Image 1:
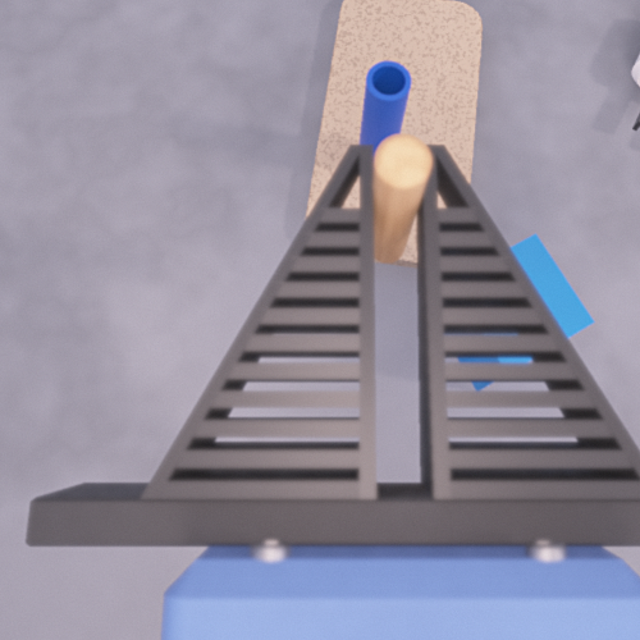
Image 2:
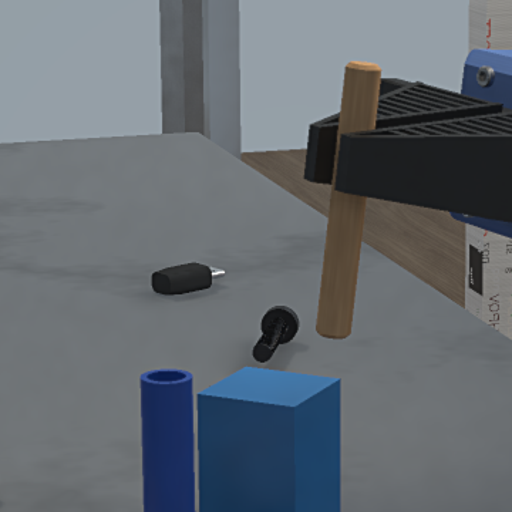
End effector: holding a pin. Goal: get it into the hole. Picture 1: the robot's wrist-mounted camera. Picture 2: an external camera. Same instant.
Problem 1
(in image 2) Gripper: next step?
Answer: Swing the pin's tail end 7 degrees left, pivoting on its lower end. Shift the pin 35 mm left and 23 mm to the near side. Then push it straight in.
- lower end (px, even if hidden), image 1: x=387, y=246
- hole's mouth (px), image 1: x=388, y=80
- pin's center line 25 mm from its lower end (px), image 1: x=392, y=218
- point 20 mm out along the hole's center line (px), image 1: x=396, y=32
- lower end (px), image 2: x=332, y=335
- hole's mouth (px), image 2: x=166, y=376
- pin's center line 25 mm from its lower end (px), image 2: x=345, y=223
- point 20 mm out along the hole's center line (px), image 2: x=164, y=282
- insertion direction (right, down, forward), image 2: [0.01, 0.97, 0.25]
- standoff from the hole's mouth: 2 mm
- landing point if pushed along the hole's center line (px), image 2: x=332, y=345
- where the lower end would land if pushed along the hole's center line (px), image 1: x=386, y=249

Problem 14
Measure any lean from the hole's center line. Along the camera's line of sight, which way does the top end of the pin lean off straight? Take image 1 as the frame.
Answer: Toward the camera
